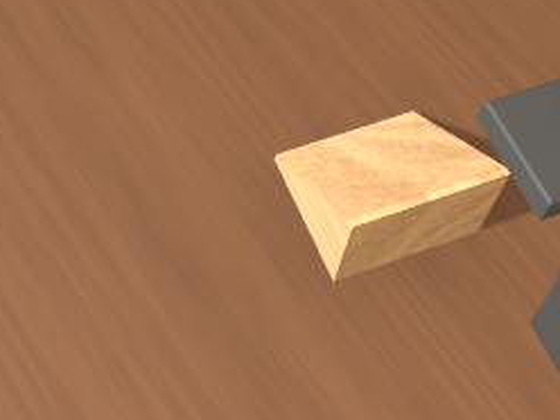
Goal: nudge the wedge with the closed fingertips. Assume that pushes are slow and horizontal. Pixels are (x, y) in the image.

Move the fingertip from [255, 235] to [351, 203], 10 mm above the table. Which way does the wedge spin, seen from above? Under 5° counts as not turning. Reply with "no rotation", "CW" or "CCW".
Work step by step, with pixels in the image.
In the image, it goes mostly right.
The center of mass is at [390, 192].
The push's line passes through the center of mass.
Pushing right, through the center of mass, slides it with almost no turn.
Answer: no rotation
